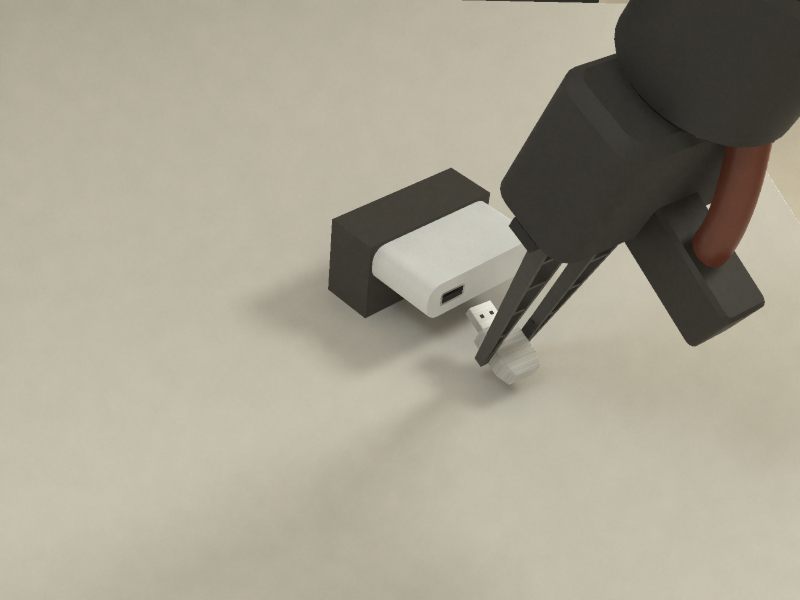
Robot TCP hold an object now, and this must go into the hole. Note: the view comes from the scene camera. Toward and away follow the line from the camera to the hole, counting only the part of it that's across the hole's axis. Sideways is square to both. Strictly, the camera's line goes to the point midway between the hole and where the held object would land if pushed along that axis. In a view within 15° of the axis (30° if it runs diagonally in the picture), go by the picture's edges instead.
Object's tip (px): [477, 306]
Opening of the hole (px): [452, 294]
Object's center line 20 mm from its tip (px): [502, 344]
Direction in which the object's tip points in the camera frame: [-0.51, -0.79, 0.34]
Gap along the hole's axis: 8 mm
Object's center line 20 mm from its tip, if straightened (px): [511, 330]
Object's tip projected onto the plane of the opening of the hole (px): [464, 297]
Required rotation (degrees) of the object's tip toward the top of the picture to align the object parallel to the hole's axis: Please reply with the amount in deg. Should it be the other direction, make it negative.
-19
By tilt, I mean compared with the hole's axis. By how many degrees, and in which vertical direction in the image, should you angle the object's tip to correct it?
19° down
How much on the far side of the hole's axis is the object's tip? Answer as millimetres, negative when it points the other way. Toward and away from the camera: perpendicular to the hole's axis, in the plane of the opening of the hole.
9
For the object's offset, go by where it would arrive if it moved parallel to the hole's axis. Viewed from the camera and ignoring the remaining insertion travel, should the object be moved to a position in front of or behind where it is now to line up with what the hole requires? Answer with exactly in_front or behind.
in_front
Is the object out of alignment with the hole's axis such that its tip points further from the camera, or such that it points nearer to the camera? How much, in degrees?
Nearer, 11°
